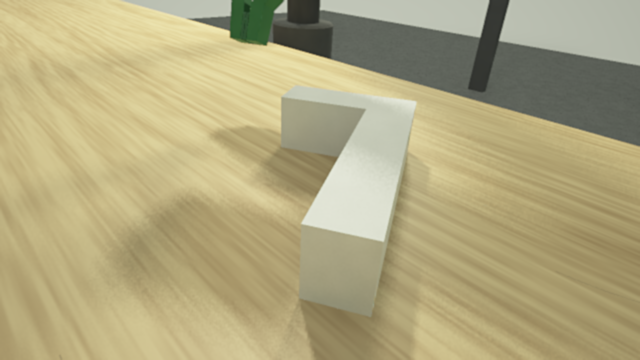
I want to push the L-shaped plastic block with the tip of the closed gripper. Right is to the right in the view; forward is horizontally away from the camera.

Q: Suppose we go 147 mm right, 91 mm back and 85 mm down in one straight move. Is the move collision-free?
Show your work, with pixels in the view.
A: Path of the gripper's tip: (248, 42) to (477, 232)
Height above the table: 52 mm to -33 mm
After 51 mm, a finger hits the L-shaped plastic block at (314, 88).
Answer: No
